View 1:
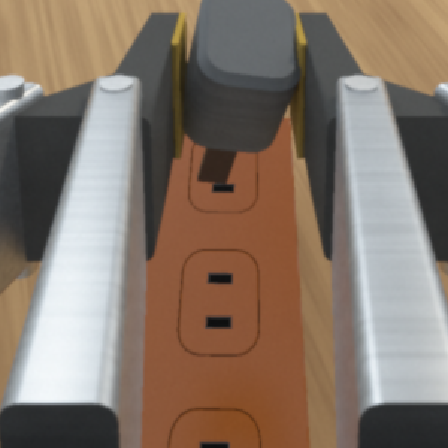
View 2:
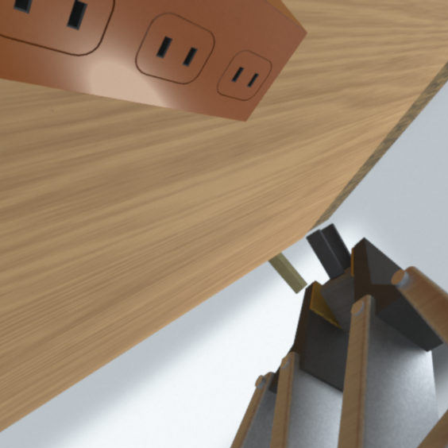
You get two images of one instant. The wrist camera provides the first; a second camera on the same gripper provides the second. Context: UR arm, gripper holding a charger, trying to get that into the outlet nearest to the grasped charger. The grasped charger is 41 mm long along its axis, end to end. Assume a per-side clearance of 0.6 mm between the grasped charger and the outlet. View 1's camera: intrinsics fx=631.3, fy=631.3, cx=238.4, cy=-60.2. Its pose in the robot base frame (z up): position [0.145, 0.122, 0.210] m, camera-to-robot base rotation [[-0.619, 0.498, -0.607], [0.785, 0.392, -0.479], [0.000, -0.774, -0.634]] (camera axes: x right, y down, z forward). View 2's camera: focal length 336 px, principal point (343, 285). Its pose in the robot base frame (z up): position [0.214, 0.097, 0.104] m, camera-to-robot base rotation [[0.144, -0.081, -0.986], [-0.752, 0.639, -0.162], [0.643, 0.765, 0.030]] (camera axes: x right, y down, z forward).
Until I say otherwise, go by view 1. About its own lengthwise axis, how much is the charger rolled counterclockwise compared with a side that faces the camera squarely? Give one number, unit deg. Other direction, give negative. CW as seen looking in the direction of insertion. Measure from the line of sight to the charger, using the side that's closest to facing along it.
13

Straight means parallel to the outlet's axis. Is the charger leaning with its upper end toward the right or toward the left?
Its upper end is leaning toward the right.

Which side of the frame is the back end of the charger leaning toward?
Right

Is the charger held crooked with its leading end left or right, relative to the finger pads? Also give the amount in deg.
11 degrees left

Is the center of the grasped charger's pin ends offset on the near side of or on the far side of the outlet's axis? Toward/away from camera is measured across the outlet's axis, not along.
Near side
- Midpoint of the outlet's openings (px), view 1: (219, 299)
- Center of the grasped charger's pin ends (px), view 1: (212, 153)
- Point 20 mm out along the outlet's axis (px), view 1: (218, 271)
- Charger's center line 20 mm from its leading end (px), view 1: (229, 99)
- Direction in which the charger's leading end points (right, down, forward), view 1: [-0.20, 0.76, 0.62]
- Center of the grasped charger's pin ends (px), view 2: (319, 229)
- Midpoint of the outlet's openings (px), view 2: (177, 52)
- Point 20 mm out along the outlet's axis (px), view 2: (211, 93)
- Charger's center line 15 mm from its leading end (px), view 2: (339, 263)
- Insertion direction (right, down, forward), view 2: [-0.64, -0.77, -0.03]
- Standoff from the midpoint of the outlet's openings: 88 mm
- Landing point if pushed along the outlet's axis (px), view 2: (169, 50)
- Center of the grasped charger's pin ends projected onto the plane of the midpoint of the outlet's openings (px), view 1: (220, 312)
